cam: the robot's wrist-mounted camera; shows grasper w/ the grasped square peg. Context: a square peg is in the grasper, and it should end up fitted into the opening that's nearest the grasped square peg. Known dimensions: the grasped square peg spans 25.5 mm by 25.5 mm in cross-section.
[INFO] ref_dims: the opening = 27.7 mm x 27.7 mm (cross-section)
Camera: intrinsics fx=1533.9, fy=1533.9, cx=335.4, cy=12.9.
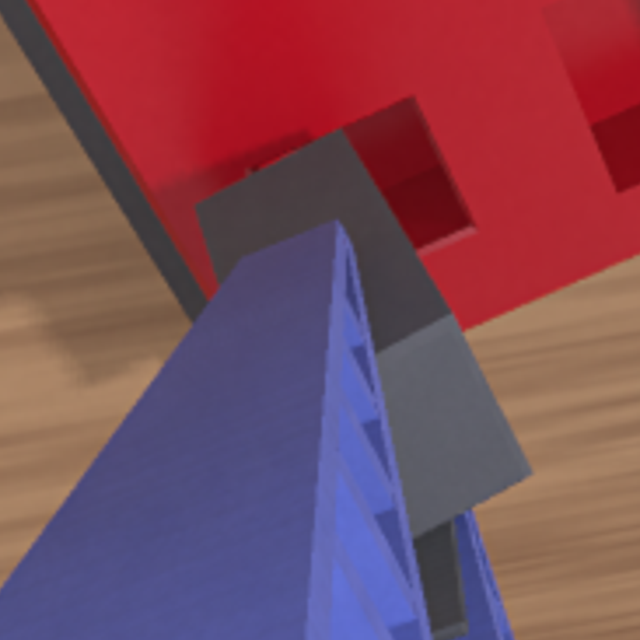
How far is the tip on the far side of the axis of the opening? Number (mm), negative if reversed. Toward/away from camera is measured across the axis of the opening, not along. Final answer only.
-2.5
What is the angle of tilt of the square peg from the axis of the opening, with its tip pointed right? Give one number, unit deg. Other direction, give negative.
-6
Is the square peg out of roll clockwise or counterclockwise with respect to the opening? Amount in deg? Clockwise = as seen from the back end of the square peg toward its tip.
0 deg
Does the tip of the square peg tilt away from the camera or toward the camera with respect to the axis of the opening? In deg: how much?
away, 9 deg
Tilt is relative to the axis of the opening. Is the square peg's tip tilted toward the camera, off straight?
No.
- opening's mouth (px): (364, 201)
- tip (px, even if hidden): (300, 228)
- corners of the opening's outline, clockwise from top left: (251, 172), (410, 100), (472, 229), (320, 296)
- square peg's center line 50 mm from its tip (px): (374, 390)
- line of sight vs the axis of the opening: 35 deg
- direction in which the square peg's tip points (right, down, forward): [-0.21, -0.28, 0.94]
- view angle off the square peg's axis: 27 deg
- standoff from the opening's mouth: 6.5 mm
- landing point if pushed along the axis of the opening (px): (295, 205)
